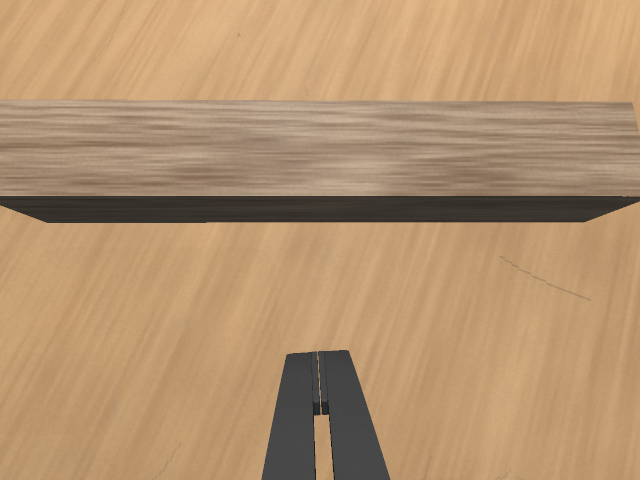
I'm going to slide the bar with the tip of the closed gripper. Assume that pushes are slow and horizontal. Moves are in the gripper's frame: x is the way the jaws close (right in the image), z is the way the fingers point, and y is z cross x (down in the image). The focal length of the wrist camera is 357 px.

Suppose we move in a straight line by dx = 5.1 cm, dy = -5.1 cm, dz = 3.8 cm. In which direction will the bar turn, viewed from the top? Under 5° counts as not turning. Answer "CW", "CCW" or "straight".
CCW

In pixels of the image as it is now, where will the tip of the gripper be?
(468, 130)

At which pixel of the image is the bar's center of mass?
(317, 166)
